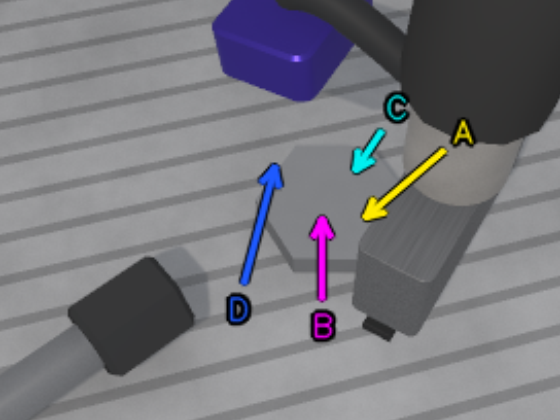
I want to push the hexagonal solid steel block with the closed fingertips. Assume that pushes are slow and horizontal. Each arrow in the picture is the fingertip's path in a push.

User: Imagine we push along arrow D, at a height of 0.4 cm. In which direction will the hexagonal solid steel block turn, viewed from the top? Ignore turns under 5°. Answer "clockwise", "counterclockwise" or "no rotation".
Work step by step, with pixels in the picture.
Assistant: The push goes from (244, 282) to (274, 167).
In the picture, it goes mostly up.
The center of mass is at (333, 207). Projected to the push's height, it's at (332, 211).
The push's line passes left of the center of mass.
Pushing up, left of the center of mass, turns it clockwise.
Answer: clockwise
